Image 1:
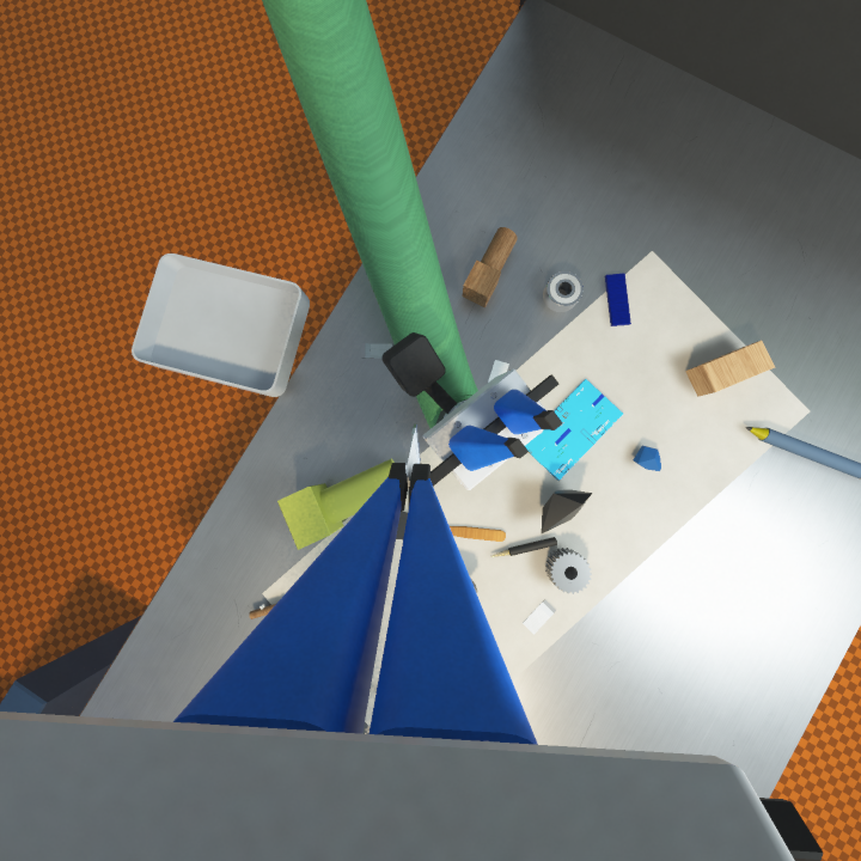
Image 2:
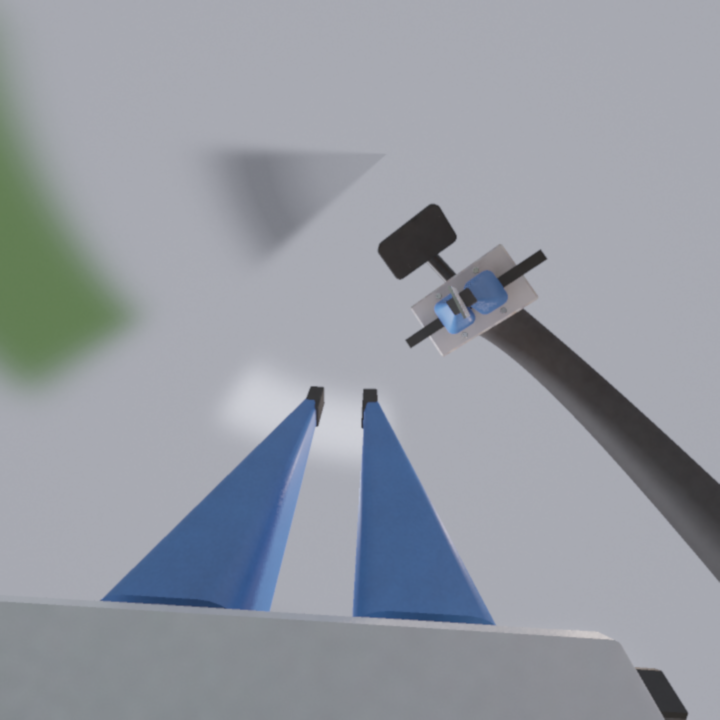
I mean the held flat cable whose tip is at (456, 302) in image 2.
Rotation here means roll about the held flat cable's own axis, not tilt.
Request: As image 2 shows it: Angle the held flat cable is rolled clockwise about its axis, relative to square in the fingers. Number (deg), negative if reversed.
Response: 7
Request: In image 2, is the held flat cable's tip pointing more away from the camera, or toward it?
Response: toward
